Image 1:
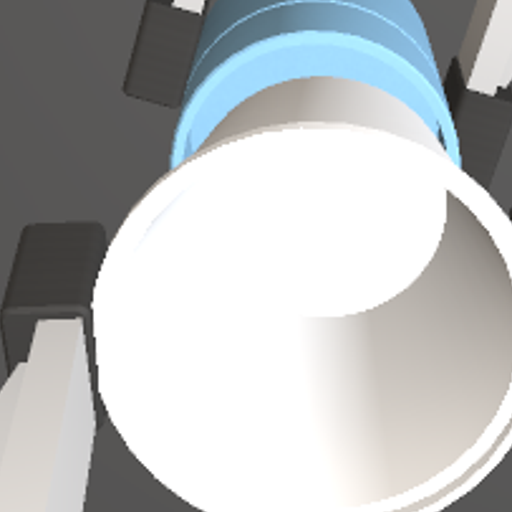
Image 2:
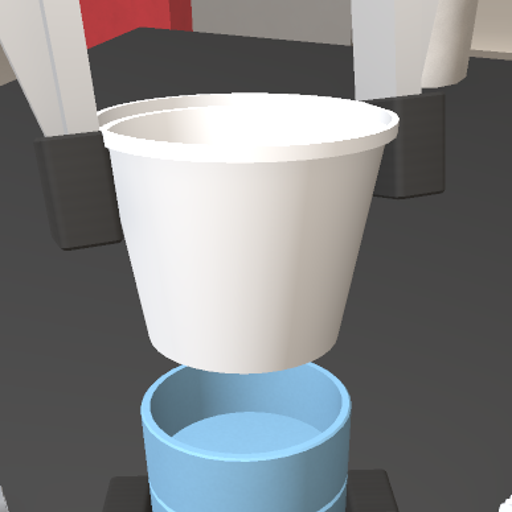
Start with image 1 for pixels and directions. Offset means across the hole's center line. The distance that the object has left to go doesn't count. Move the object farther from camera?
Yes

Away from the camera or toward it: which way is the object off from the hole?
toward

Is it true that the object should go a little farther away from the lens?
Yes

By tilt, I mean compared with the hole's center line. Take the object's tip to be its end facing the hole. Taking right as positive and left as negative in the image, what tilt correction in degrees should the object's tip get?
-2°

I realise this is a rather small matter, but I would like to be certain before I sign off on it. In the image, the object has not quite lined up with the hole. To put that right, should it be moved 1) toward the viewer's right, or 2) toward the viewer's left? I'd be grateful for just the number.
2

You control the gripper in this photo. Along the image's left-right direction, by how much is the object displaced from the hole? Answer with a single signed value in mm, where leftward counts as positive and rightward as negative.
-0.9 mm

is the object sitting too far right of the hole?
yes
